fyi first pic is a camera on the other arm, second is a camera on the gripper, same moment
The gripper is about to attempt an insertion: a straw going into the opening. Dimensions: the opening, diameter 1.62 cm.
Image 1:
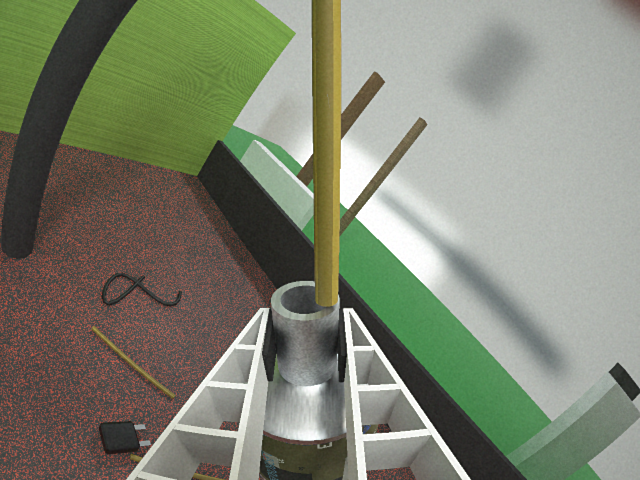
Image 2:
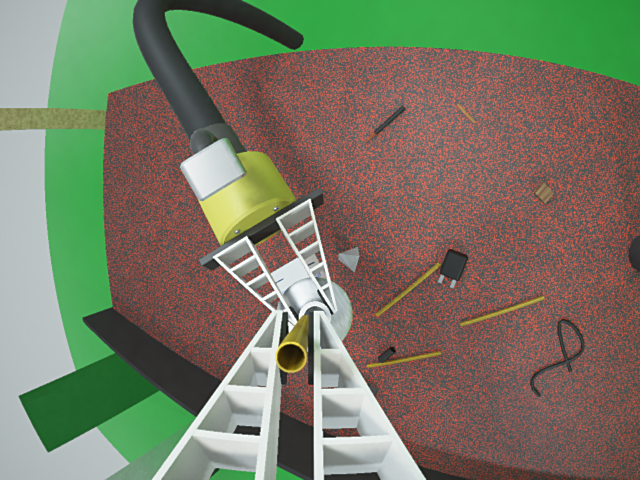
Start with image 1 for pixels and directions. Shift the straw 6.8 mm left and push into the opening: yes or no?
Yes. It's already straight, so go ahead.
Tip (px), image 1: [326, 299]
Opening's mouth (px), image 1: [305, 298]
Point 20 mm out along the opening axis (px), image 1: [303, 243]
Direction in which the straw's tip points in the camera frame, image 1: [0.01, 0.91, 0.42]
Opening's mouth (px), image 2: [315, 317]
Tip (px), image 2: [304, 319]
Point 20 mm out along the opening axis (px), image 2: [315, 319]
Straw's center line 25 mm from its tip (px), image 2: [304, 322]
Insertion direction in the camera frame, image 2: [-0.02, 0.18, 0.98]
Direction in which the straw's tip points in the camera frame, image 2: [-0.02, 0.19, 0.98]
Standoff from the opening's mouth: 1.2 mm
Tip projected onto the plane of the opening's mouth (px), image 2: [305, 319]
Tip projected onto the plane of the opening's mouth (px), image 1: [326, 302]

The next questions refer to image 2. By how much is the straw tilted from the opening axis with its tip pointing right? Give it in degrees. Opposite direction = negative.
-0.1
